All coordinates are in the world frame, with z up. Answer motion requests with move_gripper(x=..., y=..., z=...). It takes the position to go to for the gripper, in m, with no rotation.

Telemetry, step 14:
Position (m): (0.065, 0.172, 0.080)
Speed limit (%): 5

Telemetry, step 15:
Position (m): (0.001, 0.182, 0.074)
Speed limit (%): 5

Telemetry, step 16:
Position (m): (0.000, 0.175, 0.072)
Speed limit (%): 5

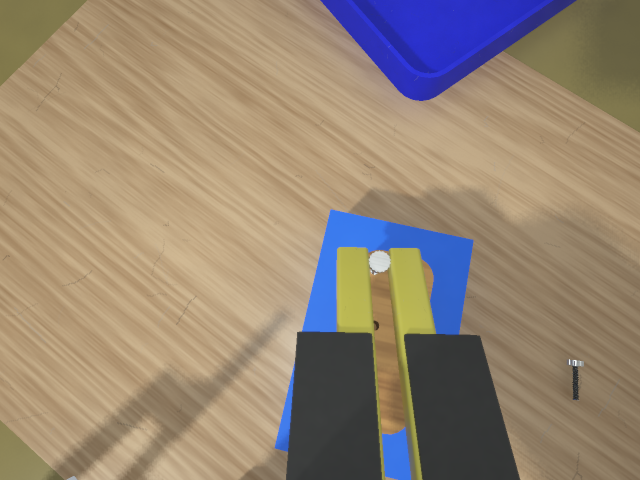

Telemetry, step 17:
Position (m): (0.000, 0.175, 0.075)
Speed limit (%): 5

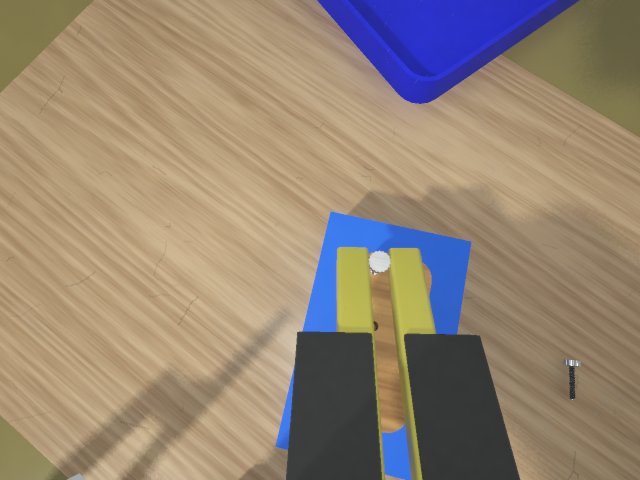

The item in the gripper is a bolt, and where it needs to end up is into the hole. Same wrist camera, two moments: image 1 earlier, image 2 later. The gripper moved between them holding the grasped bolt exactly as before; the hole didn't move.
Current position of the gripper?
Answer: (0.000, 0.175, 0.075)
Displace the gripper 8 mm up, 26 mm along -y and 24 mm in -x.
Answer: move_gripper(x=-0.024, y=0.149, z=0.083)
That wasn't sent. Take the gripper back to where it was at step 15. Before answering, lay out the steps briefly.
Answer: Now at (0.000, 0.175, 0.075)
Move by (0.001, 0.007, -0.001)
x: 0.000 + 0.001 = 0.001
y: 0.175 + 0.007 = 0.182
z: 0.075 - 0.001 = 0.074
So: move_gripper(x=0.001, y=0.182, z=0.074)
